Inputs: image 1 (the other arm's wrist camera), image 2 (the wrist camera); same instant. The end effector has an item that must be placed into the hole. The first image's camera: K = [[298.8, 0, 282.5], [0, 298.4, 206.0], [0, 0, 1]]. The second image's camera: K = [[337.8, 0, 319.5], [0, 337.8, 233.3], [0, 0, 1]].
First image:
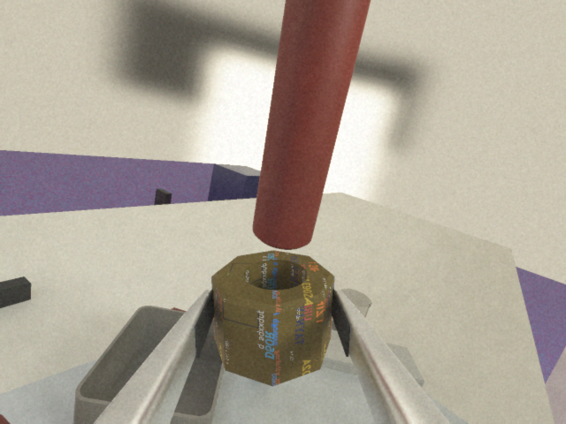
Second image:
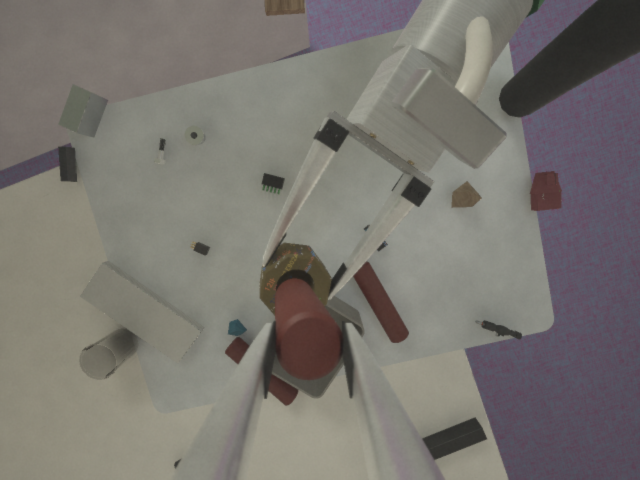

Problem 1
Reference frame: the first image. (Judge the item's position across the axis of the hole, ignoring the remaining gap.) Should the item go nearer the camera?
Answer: Yes
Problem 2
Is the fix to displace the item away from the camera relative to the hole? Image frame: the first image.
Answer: No
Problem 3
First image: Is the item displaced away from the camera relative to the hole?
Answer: Yes
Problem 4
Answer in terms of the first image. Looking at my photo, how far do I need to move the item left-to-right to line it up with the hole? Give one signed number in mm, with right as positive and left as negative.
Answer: -2.5 mm
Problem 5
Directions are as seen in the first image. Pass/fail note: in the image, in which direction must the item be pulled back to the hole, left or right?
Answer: Left
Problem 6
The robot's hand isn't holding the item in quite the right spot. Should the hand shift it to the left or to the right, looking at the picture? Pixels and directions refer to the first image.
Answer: It should shift it to the left.
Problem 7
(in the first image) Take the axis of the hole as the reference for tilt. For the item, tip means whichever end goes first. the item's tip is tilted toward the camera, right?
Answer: no
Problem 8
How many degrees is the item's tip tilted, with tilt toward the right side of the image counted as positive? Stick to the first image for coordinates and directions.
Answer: -9°
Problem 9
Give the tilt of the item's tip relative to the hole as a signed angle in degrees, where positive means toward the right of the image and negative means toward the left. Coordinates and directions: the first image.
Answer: -9°
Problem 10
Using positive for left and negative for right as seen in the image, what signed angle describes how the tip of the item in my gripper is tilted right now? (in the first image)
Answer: 9°
